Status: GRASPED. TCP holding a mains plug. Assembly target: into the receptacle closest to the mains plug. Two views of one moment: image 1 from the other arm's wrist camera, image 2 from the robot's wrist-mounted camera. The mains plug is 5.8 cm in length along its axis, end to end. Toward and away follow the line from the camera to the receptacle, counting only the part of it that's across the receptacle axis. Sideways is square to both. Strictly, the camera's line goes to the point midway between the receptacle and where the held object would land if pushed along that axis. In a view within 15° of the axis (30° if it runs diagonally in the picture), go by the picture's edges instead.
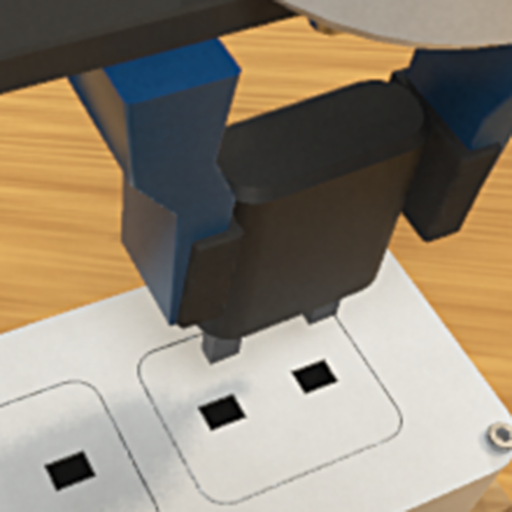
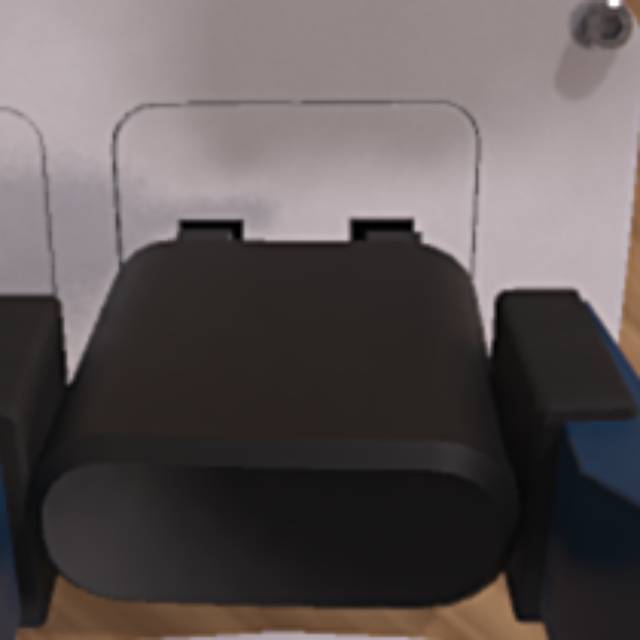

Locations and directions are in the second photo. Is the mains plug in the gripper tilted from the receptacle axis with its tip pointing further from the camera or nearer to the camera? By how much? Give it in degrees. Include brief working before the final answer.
Tip at (299, 244)
50 mm back along its center line: (275, 483)
If it were straight, that would be at (311, 484)
The difference has a component of 2.1 px nearer to the camera
At about 10.19 px/mm, that's 2.1 / 10.19 = 0.2 mm
Its rear end leans asin(0.2 / 50) = 0° that way
So: 0°

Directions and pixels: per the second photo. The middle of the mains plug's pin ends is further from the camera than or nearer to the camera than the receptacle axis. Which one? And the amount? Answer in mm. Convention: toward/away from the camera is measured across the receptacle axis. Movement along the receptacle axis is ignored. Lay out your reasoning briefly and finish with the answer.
The second photo: tip at (299, 244), receptacle at (296, 240)
The first photo: tip at (269, 333), receptacle at (269, 394)
Let g be the gap along the axis, d the offset away from the second photo's camera, and s the offset to the right in the second photo
s ≈ 0.3 mm
In the second photo it looks 0.5 mm out along the axis: 0.39 g + 0.92 d = 0.5
In the first photo it looks 11.3 mm out along the axis: 0.54 g - 0.56 d + 0.63 s = 11.3
Solving: g = 14.7 mm, d = -5.7 mm
So: Nearer, 5.7 mm

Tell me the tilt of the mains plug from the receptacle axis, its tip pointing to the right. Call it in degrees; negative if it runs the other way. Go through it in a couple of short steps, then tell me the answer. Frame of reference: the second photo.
Tip at (299, 244)
50 mm back along its center line: (275, 483)
If it were straight, that would be at (311, 484)
The difference has a component of 35.9 px to the left
At about 12.36 px/mm, that's 35.9 / 12.36 = 2.9 mm
Its rear end leans asin(2.9 / 50) = 3° that way, so its tip points to the right
So: 3
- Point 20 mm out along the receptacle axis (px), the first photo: (288, 341)
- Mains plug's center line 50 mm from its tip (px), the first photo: (310, 164)
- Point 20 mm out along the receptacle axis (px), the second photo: (299, 307)
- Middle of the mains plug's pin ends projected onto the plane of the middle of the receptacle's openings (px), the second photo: (297, 200)
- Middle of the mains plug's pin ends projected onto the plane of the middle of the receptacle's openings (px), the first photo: (256, 372)
